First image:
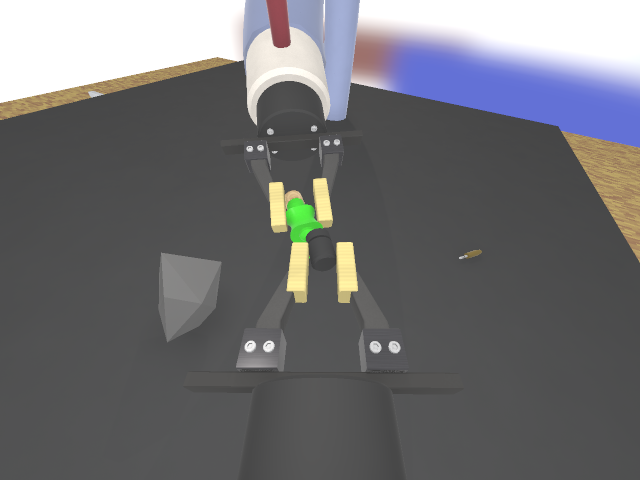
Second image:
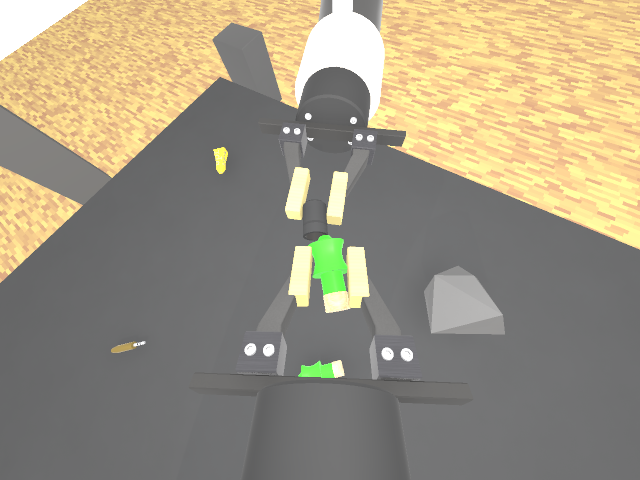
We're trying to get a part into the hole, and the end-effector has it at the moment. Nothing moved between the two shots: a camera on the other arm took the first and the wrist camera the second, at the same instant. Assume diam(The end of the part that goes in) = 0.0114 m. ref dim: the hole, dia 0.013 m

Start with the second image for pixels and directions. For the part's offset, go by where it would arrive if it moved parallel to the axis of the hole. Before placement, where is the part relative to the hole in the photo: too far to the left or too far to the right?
It's too far to the right.
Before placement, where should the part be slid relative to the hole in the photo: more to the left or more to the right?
It should be slid more to the left.
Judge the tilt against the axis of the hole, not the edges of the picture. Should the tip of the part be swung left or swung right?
It should be swung right.
